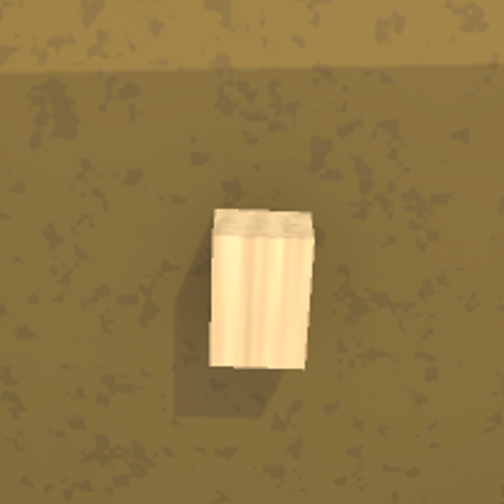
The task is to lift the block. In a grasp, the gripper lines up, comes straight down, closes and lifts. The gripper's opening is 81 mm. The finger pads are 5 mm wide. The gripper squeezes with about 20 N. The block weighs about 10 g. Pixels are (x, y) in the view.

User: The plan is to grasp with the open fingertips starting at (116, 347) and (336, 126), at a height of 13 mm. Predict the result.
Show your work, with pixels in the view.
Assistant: Way in: clear.
The fingers overlap it by 5 mm from their tips.
They meet a corner or a slope.
That's too steep for friction to hold.
Answer: It slips out as the fingers close.
